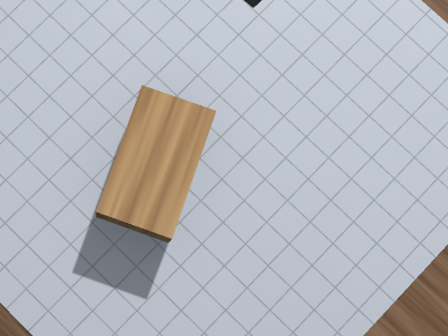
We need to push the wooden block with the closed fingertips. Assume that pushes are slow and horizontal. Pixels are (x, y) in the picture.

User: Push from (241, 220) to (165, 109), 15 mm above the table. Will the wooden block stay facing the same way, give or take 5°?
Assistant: No.
